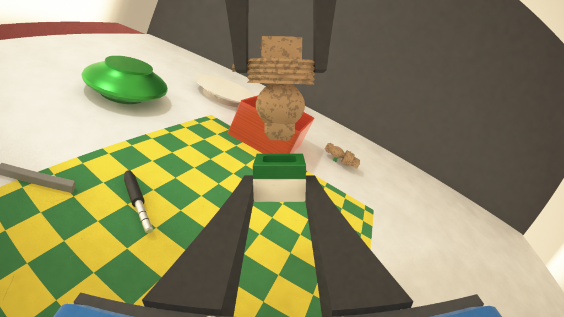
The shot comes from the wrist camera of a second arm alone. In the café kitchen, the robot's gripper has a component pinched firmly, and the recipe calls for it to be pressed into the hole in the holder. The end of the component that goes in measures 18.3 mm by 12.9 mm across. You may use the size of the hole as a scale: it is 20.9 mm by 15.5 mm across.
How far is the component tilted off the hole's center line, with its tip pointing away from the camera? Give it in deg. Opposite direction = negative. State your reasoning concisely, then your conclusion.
If it were straight, the component would be seen about 78° from end-on
It's seen about 78° from end-on
Its back end leans 78 - 78 = 0°
=> 0
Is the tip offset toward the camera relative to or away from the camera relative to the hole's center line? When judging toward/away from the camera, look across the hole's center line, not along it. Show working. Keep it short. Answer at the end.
Tip at (279,138), hole at (279,158)
Gap along the axis ≈ 11.6 mm
Pushed straight in, it lands at (279,156)
Its miss has a component of 2.2 px away from the camera
Scale that way ≈ 0.44 px/mm
Offset = 2.2 / 0.44 = 5.0 mm
=> Away
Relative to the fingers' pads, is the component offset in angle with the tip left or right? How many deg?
Left, 1°
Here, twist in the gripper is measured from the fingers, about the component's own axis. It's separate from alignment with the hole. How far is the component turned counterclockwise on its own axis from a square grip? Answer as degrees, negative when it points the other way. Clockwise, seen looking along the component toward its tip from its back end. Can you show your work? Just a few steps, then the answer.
Across its tip, its midline runs from (269,138) to (289,139)
Square in the fingers, that would run from (269,138) to (289,139)
So it's rolled about 0°
=> 0
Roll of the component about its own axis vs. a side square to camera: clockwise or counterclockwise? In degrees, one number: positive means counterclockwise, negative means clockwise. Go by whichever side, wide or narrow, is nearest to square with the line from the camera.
0
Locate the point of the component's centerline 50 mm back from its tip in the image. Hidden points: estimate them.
(281,58)
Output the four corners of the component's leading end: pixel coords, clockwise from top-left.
(269,137), (289,137), (289,140), (269,140)
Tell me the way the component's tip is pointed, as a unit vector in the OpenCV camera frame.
[-0.03, 0.96, 0.28]
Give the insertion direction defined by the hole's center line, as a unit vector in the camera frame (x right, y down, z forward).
[0.00, 0.96, 0.28]
